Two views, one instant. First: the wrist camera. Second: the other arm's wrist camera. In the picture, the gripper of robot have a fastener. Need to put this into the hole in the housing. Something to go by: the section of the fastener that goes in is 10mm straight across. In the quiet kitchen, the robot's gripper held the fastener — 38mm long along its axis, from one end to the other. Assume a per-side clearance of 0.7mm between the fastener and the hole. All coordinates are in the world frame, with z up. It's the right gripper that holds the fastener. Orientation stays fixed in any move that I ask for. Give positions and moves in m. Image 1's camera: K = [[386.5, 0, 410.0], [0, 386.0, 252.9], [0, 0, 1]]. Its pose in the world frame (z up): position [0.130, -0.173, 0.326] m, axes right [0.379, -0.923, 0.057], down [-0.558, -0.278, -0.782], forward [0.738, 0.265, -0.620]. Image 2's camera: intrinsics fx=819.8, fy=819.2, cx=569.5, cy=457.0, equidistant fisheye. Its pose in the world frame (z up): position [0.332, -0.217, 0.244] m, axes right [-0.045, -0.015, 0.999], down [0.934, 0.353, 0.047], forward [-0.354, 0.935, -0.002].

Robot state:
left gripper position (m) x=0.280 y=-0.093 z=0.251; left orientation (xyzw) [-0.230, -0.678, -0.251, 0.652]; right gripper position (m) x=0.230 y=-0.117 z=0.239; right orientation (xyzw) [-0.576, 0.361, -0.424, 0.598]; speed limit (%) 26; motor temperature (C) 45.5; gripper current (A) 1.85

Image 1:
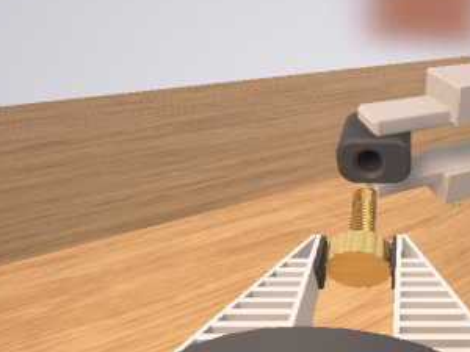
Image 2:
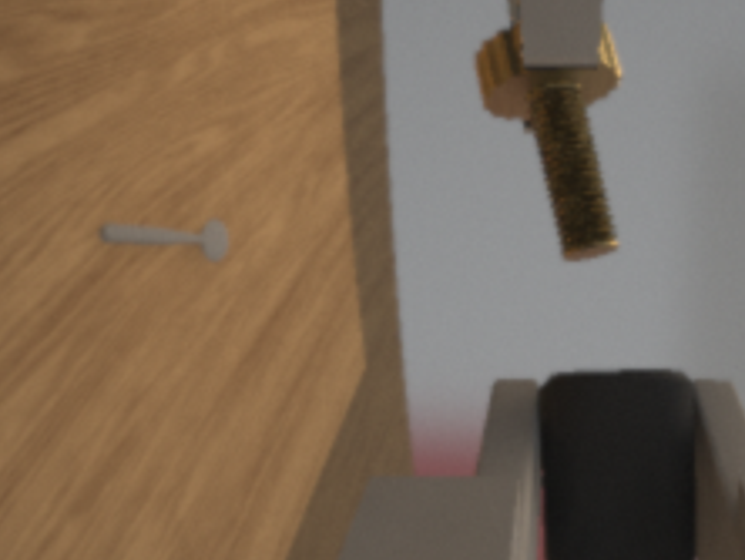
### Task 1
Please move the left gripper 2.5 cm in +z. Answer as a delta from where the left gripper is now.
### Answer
x=0.000 y=0.000 z=0.025
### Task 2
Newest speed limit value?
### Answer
26%
